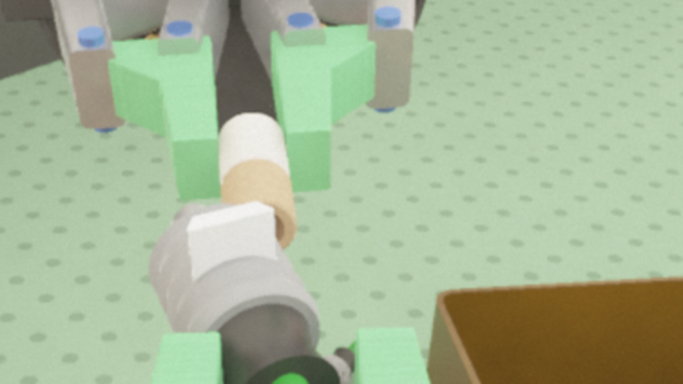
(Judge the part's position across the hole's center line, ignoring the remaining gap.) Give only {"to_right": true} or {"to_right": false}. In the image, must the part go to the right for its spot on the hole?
{"to_right": true}
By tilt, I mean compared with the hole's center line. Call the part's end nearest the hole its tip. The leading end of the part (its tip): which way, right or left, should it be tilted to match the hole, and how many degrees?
Right, 15.9°
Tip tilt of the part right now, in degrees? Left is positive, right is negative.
+15.9°
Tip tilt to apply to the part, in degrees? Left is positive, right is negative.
-15.9°
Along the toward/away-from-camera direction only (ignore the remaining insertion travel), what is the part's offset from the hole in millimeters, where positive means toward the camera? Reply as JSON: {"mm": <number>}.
{"mm": 3.2}
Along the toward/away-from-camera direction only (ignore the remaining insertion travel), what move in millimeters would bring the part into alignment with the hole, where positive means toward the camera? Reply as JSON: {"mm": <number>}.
{"mm": -3.2}
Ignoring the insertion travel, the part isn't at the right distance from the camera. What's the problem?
It's too close to the camera.
